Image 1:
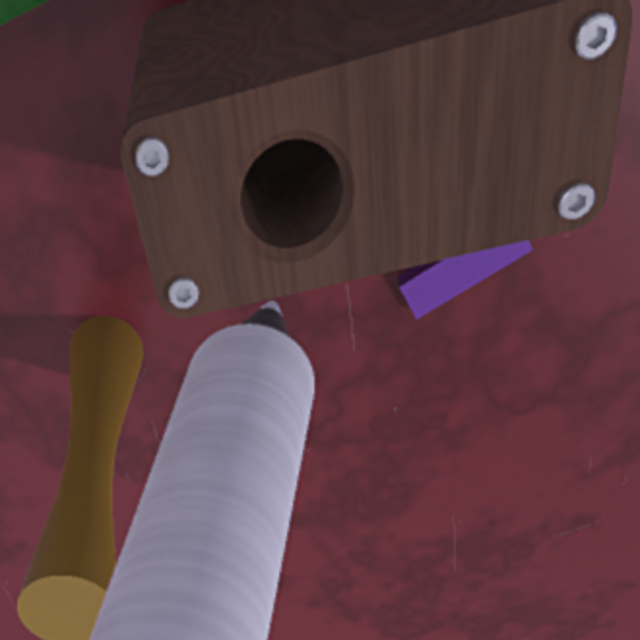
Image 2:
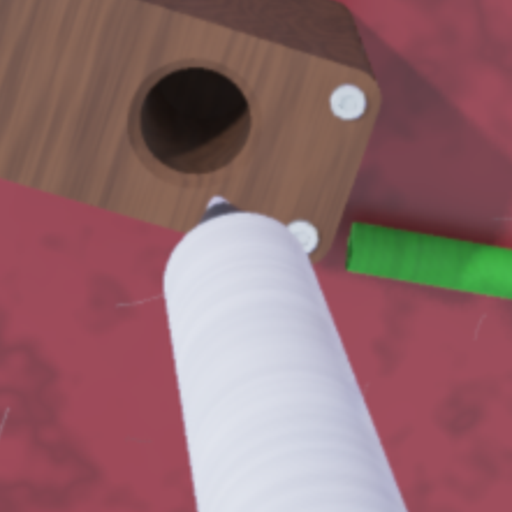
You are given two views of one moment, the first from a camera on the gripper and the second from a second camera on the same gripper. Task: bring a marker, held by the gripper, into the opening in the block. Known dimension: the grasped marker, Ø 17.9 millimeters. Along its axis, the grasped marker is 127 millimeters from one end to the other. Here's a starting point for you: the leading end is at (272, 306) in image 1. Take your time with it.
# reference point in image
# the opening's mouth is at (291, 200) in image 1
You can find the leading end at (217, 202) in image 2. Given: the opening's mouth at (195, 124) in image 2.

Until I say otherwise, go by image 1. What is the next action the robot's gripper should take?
Tilt the marker's back end 10° right and 2° farther from the camera, pivoting on its leading end. Shift the marker 5 mm right. Then slide it straight in.

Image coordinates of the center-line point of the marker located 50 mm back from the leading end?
(216, 506)

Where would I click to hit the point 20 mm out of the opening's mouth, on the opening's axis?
(298, 251)

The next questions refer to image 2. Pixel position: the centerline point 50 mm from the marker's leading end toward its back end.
(271, 403)

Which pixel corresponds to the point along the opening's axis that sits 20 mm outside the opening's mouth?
(188, 159)

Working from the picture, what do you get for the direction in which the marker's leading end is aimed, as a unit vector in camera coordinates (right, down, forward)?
[-0.20, -0.30, 0.93]

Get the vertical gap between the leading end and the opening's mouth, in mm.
36 mm

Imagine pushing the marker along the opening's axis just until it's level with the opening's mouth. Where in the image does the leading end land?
(224, 132)

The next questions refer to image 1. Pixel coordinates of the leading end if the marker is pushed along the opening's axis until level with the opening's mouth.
(264, 208)
